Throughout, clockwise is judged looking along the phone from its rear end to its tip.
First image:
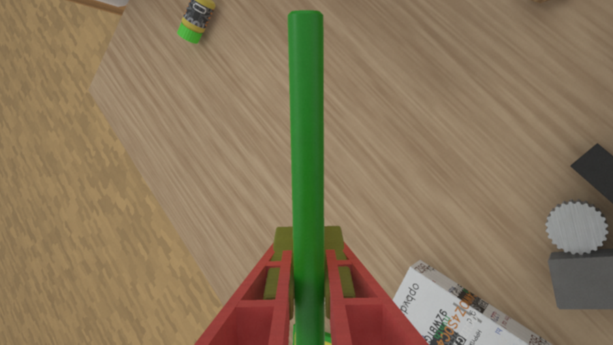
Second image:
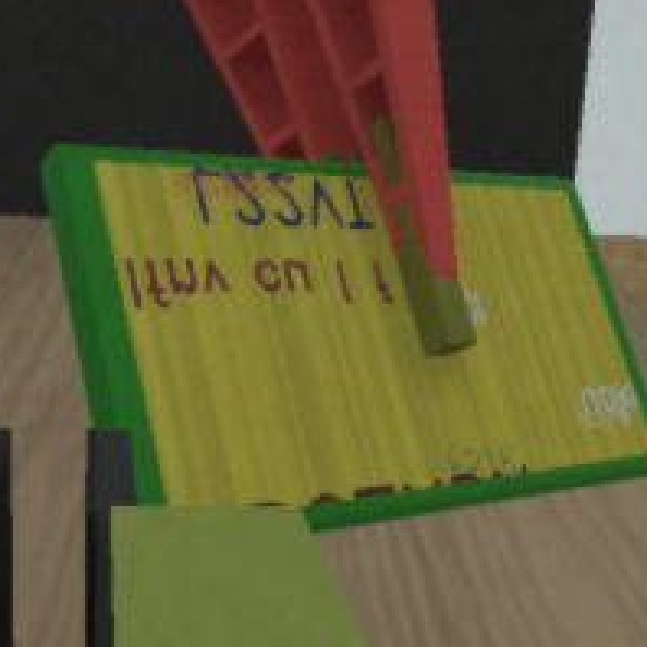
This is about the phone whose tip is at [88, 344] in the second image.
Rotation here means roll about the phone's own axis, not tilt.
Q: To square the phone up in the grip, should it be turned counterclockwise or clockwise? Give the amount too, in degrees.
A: 0.0°
